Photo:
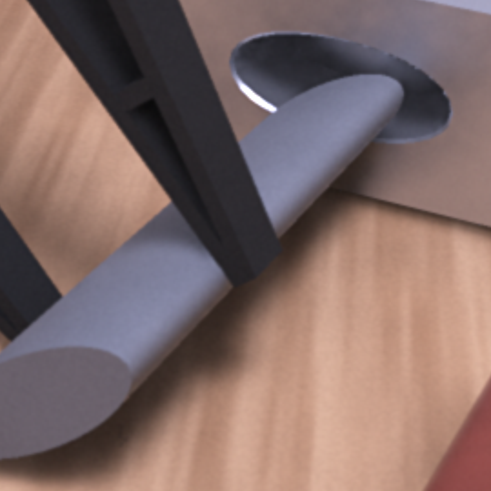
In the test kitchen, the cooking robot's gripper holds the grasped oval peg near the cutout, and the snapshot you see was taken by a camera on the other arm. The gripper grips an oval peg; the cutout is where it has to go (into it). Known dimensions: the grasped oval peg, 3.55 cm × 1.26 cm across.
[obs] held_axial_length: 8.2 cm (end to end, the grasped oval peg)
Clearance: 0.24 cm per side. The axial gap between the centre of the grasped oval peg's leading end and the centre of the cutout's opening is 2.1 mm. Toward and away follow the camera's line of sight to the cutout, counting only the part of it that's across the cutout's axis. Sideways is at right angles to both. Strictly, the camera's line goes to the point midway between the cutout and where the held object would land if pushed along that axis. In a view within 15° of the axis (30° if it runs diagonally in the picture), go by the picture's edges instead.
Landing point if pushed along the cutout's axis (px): (327, 119)
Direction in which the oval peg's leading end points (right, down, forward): [0.30, -0.45, 0.84]
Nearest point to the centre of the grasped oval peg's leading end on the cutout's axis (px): (333, 92)
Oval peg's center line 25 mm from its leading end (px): (252, 191)
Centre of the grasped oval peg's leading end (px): (322, 124)
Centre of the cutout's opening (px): (338, 87)
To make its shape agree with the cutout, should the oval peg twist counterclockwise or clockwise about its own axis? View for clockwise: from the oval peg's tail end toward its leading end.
Clockwise
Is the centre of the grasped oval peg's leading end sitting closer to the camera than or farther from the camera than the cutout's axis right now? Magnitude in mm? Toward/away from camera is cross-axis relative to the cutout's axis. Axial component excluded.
6 mm farther
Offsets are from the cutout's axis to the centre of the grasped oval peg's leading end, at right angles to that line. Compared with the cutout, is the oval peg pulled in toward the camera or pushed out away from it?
Pushed out
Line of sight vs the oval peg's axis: 37°
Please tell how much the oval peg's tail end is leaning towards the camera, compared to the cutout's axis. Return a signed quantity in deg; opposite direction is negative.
0
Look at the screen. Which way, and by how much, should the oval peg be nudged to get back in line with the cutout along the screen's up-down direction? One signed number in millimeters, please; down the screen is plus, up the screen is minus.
-3 mm
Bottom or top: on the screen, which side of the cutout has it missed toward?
bottom
